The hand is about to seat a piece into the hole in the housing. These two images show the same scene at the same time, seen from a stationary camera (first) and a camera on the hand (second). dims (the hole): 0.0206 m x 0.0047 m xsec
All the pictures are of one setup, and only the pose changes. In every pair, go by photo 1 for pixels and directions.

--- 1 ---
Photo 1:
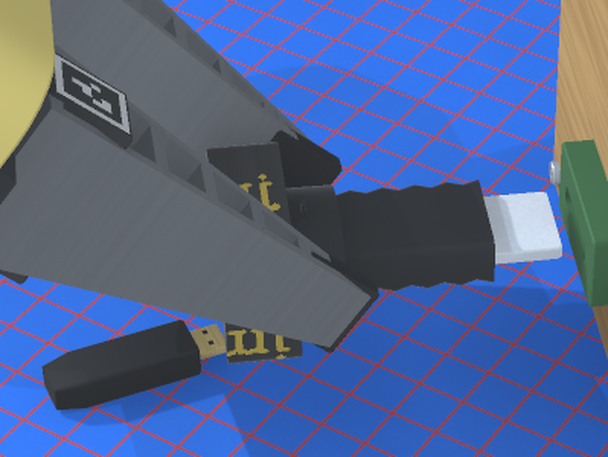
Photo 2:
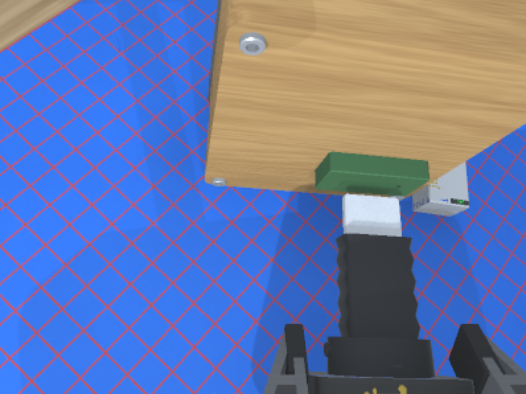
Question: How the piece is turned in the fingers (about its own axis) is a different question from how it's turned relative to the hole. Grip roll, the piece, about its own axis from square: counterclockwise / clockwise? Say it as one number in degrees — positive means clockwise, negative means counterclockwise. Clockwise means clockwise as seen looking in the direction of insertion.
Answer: 9

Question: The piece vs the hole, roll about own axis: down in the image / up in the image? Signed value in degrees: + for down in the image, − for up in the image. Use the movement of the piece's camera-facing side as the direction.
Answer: 0

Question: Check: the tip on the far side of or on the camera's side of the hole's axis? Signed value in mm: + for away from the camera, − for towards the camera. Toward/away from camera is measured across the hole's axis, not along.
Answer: 0.2

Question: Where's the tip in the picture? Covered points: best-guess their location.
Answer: (554, 224)

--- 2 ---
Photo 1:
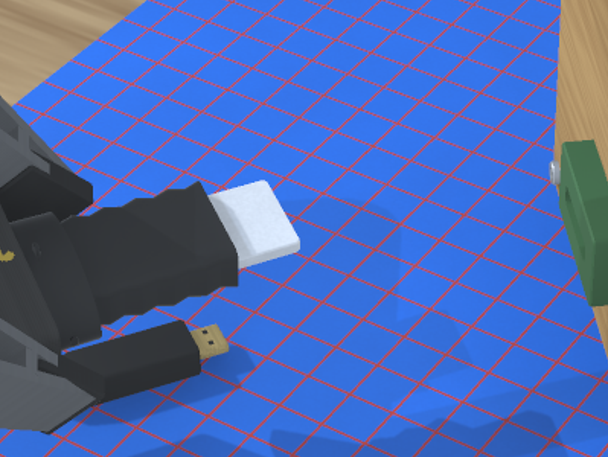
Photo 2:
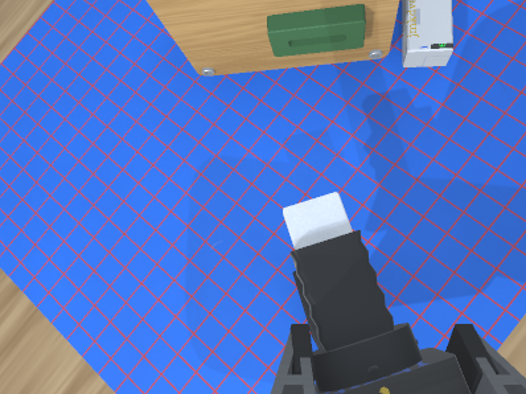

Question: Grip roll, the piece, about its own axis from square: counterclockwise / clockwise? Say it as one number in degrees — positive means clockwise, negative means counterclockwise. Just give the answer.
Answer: -3

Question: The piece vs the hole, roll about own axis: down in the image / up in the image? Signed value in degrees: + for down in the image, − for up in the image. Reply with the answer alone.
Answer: 9

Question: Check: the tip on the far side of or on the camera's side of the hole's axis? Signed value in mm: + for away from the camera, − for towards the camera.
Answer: -0.5

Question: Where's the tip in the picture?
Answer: (282, 214)

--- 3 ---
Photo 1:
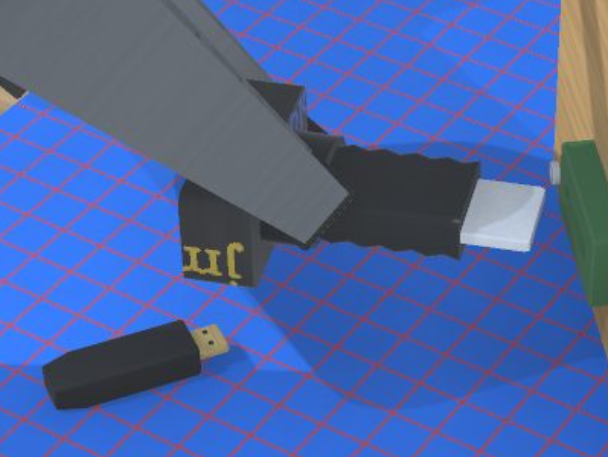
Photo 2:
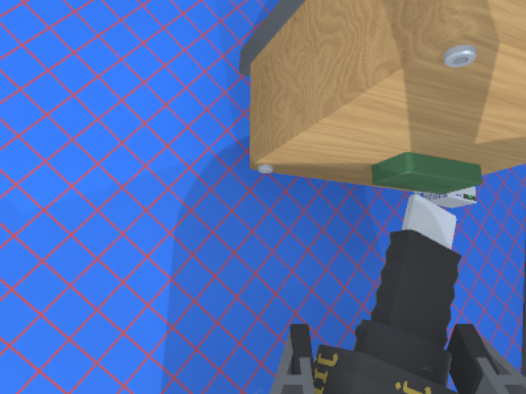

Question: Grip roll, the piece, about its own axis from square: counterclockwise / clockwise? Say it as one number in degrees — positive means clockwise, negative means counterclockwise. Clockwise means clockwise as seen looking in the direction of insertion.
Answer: 25

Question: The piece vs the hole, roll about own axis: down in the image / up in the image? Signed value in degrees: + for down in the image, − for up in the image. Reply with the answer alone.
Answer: -1

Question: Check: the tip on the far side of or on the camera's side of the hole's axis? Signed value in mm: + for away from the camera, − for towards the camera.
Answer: -1.2

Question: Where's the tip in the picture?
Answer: (537, 219)
